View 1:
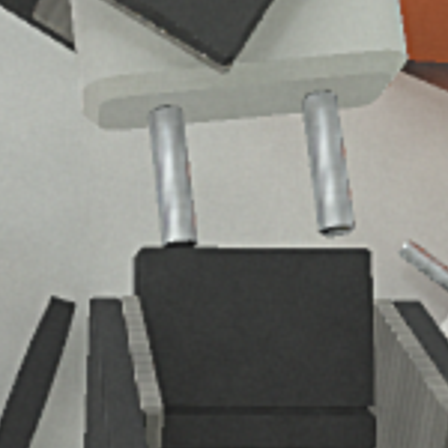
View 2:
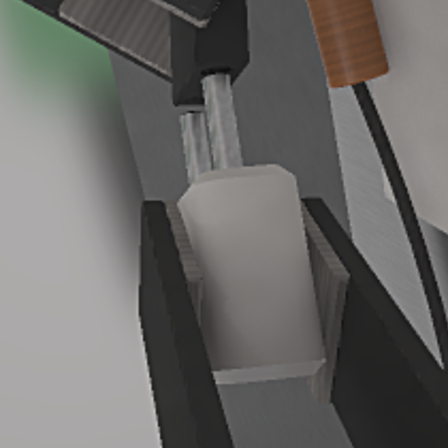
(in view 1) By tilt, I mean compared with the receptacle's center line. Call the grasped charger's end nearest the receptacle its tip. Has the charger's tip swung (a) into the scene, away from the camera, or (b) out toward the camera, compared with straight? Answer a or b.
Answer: b

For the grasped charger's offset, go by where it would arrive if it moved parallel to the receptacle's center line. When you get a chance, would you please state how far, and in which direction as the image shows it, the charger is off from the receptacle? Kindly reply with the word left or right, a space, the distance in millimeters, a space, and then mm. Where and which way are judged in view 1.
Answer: right 1 mm

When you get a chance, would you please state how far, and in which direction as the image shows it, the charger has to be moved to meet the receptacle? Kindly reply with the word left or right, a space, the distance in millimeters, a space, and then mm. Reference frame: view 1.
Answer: left 1 mm

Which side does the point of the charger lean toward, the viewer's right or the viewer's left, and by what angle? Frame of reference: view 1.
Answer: The viewer's right, 6.2°
